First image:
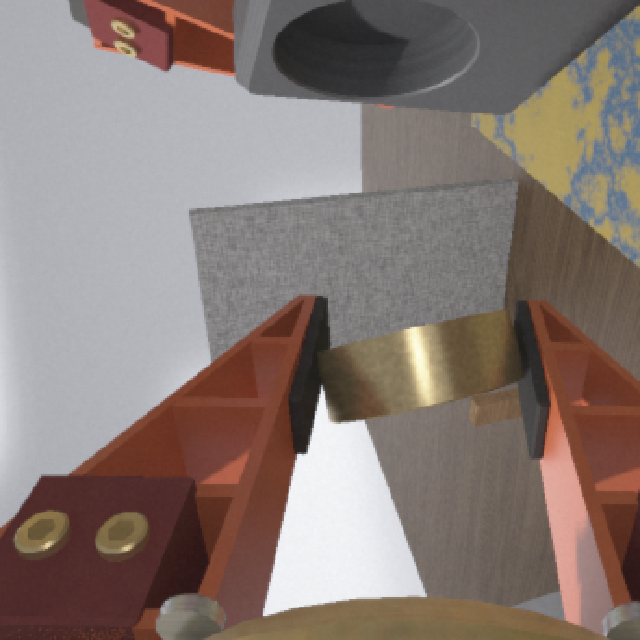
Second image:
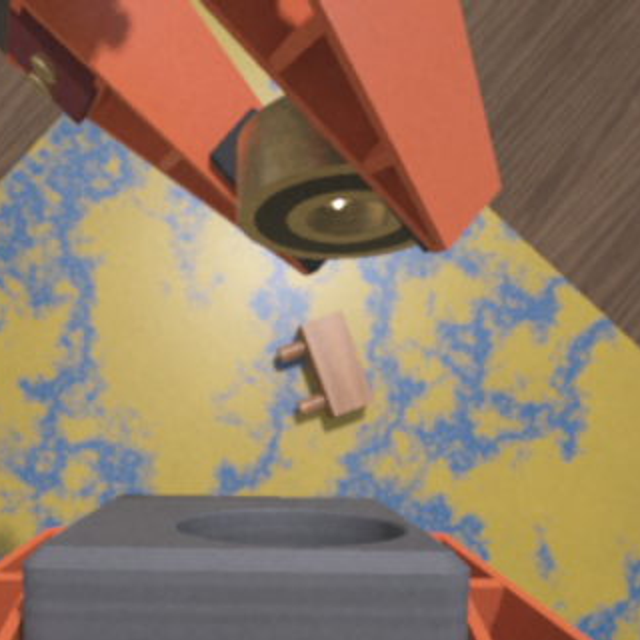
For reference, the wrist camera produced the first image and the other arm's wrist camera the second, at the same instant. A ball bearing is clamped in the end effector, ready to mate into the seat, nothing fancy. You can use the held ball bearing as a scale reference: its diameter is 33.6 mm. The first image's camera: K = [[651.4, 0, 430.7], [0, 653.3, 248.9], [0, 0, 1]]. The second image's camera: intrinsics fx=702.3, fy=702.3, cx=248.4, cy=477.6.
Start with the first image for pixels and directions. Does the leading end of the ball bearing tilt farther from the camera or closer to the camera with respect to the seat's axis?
closer
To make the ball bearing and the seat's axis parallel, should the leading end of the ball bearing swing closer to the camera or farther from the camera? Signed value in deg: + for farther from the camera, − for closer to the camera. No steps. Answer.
+2
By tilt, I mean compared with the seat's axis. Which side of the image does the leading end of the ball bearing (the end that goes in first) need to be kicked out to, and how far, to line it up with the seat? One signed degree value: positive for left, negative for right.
-8°
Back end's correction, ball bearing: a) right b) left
b
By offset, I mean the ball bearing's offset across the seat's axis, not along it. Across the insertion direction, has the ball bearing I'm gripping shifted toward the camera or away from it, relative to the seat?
It has shifted away from the camera.
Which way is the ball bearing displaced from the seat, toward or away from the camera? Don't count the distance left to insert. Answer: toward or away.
away
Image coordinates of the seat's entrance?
[377, 56]
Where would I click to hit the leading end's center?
[413, 331]
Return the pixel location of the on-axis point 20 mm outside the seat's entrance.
[385, 168]
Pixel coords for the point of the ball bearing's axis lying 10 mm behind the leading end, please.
[426, 389]
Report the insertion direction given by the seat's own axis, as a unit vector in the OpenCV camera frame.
[-0.08, -0.98, 0.19]
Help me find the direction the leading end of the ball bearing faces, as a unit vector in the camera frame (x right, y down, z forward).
[-0.22, -0.96, 0.15]
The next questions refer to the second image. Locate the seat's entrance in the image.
[289, 524]
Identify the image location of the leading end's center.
[347, 219]
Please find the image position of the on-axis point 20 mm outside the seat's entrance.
[292, 390]
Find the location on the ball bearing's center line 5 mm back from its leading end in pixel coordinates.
[347, 187]
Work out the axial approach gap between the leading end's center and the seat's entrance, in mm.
46.2 mm
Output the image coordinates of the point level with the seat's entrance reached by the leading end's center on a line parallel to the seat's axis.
[339, 519]
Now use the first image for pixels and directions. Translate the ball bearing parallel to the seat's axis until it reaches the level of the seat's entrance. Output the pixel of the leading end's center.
[395, 81]
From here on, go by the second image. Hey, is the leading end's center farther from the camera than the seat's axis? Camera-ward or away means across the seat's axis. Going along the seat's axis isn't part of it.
yes
